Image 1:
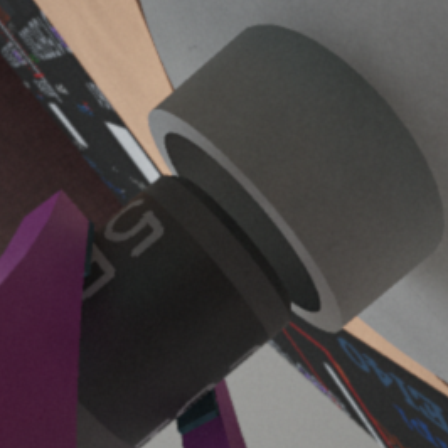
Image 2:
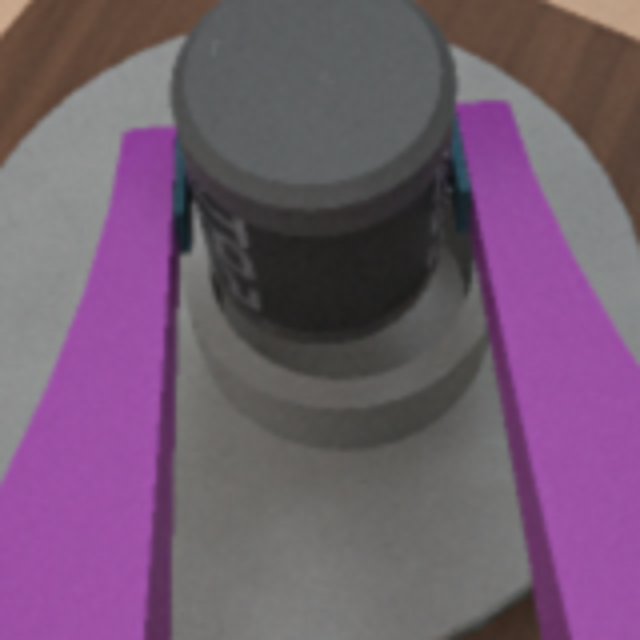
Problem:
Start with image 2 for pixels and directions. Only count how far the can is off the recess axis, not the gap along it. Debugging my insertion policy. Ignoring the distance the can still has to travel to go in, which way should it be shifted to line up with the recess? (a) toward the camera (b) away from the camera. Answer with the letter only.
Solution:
a
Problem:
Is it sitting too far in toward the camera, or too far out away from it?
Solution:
Too far out away from it
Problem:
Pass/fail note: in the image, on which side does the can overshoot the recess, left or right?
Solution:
Left
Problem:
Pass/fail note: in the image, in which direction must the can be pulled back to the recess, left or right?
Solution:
Right
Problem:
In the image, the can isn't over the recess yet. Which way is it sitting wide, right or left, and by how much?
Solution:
Left, 2 mm
